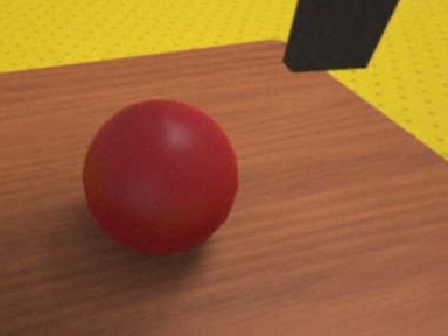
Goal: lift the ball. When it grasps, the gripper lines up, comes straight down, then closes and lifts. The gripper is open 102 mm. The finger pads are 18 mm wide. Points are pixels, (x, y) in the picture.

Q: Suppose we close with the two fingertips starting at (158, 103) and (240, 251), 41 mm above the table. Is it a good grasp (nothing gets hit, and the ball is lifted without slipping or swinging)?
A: Yes.
